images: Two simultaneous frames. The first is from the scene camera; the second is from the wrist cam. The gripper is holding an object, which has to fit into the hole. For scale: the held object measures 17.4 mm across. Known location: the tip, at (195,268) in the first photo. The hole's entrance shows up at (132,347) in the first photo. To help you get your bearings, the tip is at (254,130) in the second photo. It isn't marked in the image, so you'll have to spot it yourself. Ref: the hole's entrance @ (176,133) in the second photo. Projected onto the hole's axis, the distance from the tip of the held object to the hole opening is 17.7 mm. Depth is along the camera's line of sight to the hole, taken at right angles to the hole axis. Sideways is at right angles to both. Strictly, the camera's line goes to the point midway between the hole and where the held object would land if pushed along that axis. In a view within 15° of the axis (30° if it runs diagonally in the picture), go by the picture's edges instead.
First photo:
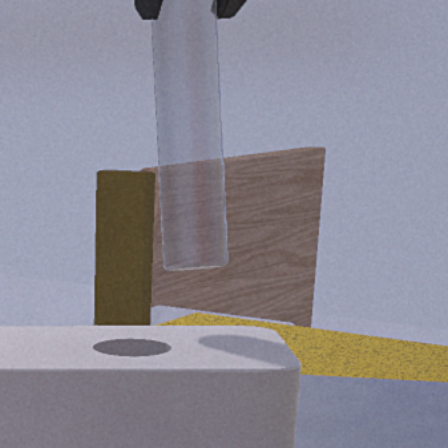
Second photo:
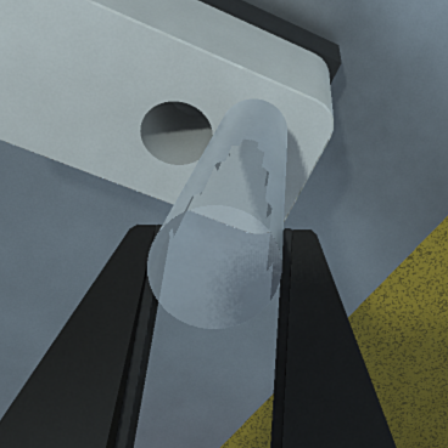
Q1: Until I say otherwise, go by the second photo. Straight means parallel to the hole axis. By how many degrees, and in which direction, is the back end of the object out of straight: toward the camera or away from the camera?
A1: 12°, toward the camera
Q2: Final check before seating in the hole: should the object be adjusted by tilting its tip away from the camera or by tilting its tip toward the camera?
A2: It should be adjusted by tilting its tip 12° toward the camera.
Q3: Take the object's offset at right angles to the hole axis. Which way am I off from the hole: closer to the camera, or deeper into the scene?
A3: Closer to the camera.
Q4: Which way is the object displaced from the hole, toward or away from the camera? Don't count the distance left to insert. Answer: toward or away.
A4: toward
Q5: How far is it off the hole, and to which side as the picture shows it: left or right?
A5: 19.7 mm to the right
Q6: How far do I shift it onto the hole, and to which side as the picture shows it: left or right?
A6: 19.7 mm to the left
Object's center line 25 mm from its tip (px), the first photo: (191,174)
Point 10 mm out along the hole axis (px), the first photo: (133,309)
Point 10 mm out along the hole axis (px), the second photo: (169,149)
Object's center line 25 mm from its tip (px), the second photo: (246,156)
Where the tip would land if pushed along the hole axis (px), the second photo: (259,104)
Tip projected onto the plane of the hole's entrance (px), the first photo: (192,331)
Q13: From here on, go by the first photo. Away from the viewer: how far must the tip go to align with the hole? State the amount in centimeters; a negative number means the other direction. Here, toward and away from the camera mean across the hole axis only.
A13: -2.03
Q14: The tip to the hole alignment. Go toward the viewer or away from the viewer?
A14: Toward
